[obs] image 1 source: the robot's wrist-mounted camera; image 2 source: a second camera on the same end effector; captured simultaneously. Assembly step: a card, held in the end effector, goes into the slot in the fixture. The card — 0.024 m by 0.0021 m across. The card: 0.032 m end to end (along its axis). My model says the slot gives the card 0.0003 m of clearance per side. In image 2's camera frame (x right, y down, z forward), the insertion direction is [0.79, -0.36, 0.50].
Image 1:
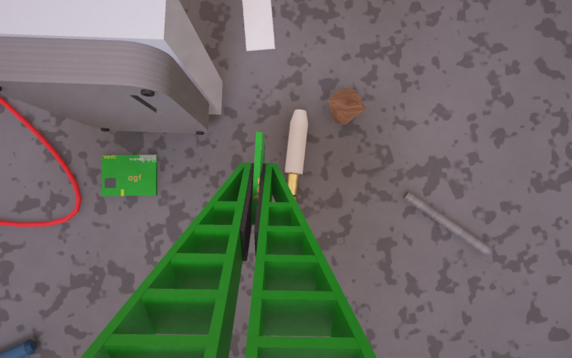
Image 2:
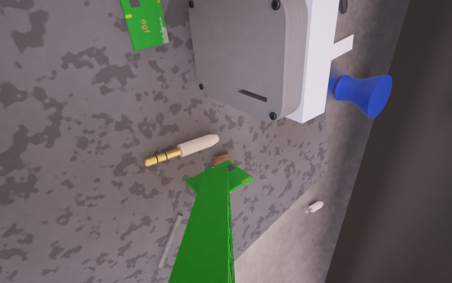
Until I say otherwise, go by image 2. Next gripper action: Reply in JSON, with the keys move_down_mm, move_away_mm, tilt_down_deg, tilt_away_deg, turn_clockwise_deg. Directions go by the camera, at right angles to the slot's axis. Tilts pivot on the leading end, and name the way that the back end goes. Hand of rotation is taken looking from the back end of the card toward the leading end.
{"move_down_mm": -36.9, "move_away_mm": -25.3, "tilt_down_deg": 1, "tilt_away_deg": 1, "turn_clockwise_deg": 0}
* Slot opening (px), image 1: (147, 105)
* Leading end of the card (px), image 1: (261, 138)
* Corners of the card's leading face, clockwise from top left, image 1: (256, 131), (262, 131), (266, 143), (261, 143)
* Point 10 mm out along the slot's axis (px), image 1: (146, 130)
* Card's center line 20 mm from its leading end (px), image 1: (258, 190)
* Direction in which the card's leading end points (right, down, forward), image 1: [0.05, -1.00, 0.06]
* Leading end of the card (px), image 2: (239, 169)
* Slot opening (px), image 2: (250, 94)
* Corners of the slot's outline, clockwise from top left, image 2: (236, 87), (266, 97), (266, 102), (236, 91)
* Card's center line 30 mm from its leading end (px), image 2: (198, 190)
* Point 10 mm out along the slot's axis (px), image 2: (236, 99)
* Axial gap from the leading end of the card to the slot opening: 11.6 mm
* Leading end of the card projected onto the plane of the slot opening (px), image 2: (253, 161)
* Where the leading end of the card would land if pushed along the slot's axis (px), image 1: (262, 108)
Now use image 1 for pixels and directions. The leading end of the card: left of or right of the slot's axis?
Right
